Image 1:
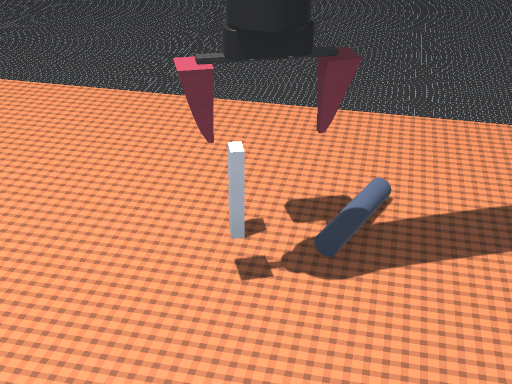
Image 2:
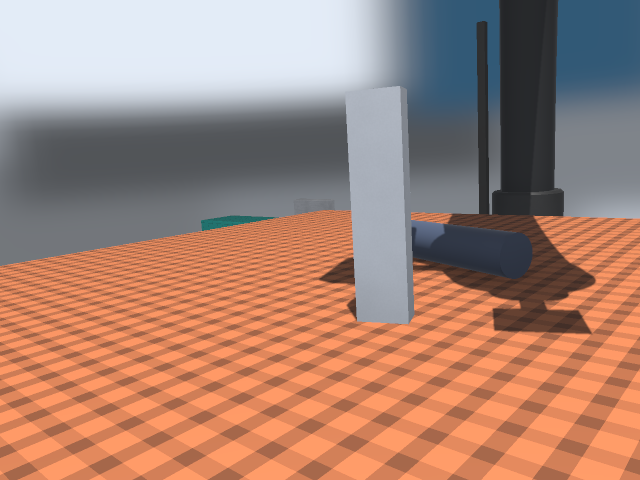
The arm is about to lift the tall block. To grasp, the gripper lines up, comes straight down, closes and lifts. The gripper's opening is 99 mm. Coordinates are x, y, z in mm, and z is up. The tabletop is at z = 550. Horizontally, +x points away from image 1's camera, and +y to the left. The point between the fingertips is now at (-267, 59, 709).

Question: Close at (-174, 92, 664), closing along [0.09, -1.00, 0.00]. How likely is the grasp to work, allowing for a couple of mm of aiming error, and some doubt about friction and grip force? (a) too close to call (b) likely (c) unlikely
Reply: c
